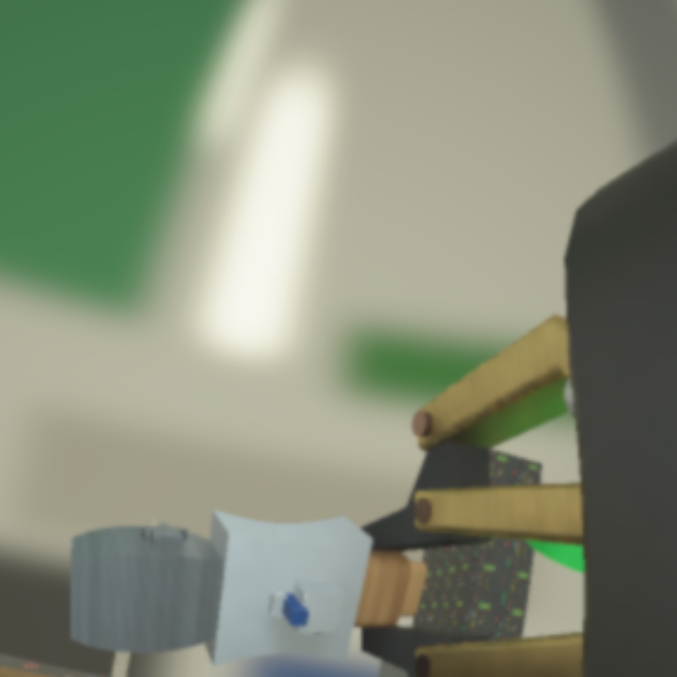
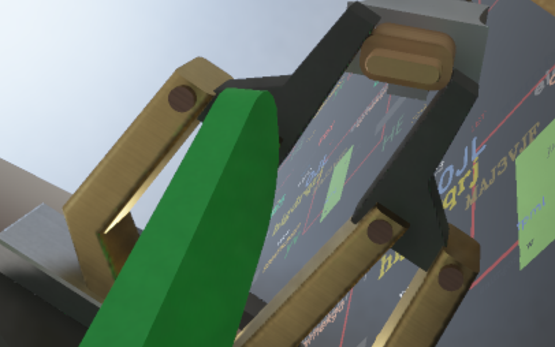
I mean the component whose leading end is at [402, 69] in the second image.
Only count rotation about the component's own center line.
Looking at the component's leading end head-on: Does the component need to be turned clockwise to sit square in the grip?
yes
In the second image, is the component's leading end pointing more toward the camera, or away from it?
toward
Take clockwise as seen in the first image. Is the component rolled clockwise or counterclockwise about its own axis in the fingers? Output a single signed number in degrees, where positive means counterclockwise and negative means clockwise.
-25
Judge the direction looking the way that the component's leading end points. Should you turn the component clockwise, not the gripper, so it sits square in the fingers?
no
